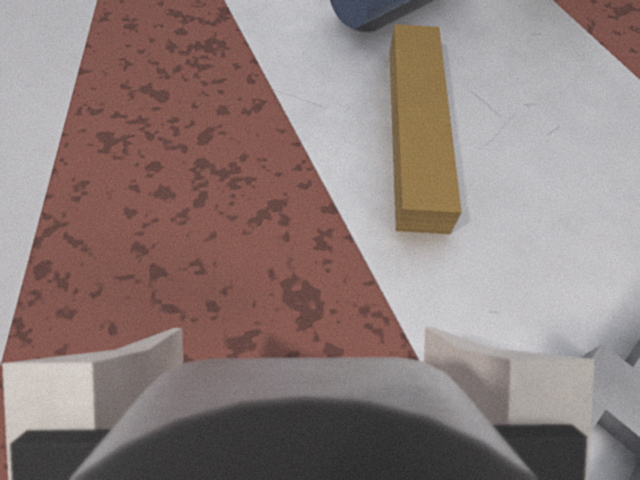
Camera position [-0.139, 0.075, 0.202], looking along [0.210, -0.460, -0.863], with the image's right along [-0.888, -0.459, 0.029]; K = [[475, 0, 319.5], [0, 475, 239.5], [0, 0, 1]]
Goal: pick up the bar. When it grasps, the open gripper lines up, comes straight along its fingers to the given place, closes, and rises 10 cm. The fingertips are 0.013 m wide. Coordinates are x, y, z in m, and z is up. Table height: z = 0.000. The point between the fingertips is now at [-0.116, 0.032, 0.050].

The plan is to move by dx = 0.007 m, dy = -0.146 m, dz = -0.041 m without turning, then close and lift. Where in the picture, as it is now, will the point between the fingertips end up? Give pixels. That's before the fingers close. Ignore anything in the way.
[420, 132]

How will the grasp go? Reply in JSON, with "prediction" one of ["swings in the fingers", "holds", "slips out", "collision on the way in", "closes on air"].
{"prediction": "holds"}

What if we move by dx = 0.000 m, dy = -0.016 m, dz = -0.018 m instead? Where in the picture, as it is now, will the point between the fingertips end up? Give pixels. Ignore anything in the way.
[324, 324]

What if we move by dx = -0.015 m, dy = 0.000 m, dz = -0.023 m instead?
[342, 385]
